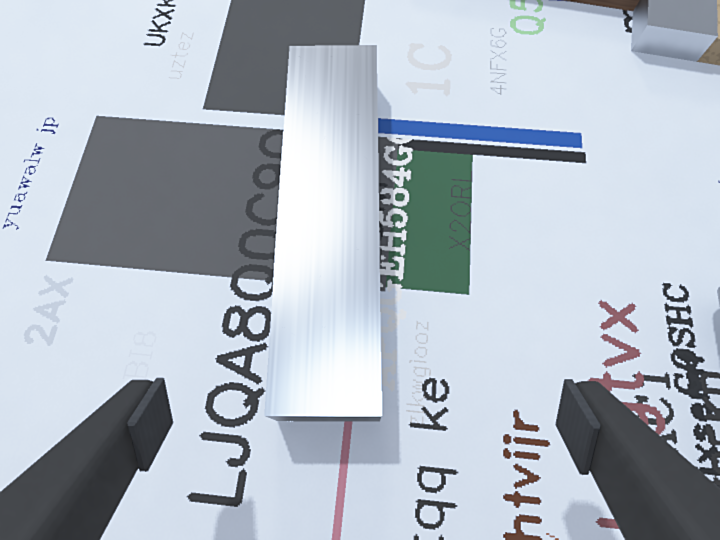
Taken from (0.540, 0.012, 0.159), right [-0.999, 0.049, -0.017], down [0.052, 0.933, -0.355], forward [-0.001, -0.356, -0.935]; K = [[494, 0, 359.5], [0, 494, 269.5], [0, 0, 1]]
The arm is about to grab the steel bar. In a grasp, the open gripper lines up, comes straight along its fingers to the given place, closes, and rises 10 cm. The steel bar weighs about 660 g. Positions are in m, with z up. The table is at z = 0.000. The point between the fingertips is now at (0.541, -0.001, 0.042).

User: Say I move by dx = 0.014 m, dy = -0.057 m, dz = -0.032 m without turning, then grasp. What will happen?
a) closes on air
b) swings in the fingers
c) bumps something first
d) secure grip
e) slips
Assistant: d

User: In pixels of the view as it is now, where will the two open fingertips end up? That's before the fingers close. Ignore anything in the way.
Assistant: (177, 237) and (448, 237)

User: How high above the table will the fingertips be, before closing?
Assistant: 0.010 m

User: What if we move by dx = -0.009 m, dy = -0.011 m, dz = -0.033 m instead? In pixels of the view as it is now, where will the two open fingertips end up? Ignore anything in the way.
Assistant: (244, 373) and (542, 374)

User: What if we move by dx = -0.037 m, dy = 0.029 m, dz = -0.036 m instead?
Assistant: (339, 512) and (663, 515)
